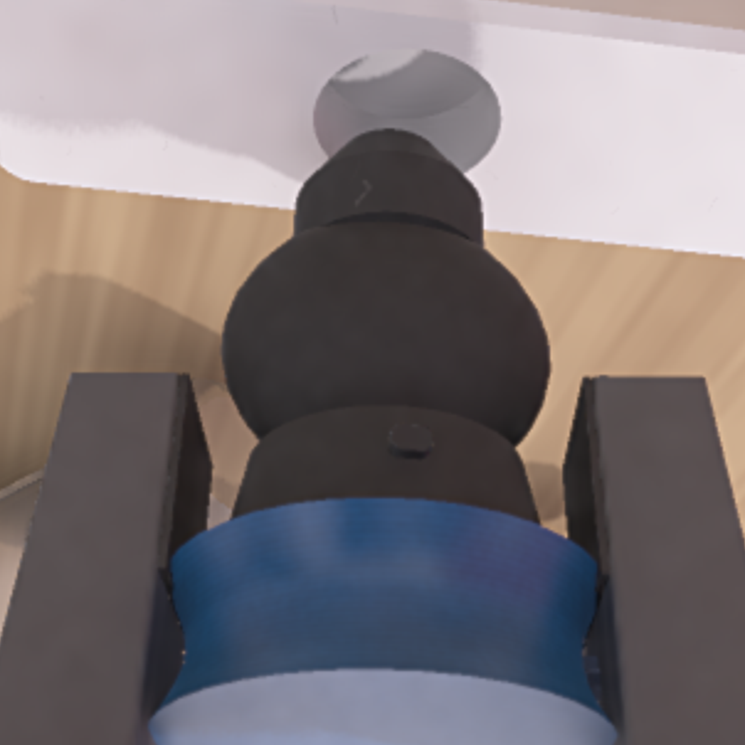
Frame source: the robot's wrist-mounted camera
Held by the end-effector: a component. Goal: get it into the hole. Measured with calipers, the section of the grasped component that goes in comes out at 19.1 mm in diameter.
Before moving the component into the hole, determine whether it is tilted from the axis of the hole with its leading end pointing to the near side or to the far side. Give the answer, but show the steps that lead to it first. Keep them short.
If it were straight, the component would be seen about 44° from end-on
It's seen about 49° from end-on
Its back end leans 49 - 44 = 5° to the far side, so its leading end points to the near side
Final answer: near side
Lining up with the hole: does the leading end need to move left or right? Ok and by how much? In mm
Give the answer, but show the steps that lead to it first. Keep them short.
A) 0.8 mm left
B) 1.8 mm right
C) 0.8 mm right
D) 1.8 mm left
Leading end at (389, 162), hole at (407, 122)
Gap along the axis ≈ 1.6 mm
Pushed straight in, it lands at (389, 152)
Its miss has a component of 17.7 px left
Scale that way ≈ 9.57 px/mm
Offset = 17.7 / 9.57 = 1.8 mm
Final answer: B
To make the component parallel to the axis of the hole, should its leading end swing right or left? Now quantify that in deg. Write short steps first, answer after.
Leading end at (389, 162)
50 mm back along its center line: (383, 629)
If it were straight, that would be at (384, 607)
The difference has a component of 1.6 px left
At about 12.48 px/mm, that's 1.6 / 12.48 = 0.1 mm
Its back end leans asin(0.1 / 50) = 0° that way
Final answer: 0 degrees
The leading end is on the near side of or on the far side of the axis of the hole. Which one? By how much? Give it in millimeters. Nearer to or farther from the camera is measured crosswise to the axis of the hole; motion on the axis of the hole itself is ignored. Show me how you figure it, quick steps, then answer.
Leading end at (389, 162), hole at (407, 122)
Gap along the axis ≈ 1.6 mm
Pushed straight in, it lands at (389, 152)
Its miss has a component of 30.4 px to the far side
Scale that way ≈ 6.99 px/mm
Offset = 30.4 / 6.99 = 4.3 mm
Final answer: far side, 4.3 mm
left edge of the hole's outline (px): (313, 122)
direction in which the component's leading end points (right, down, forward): [0.02, -0.80, 0.60]
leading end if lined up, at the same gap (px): (407, 132)
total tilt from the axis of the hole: 5 degrees
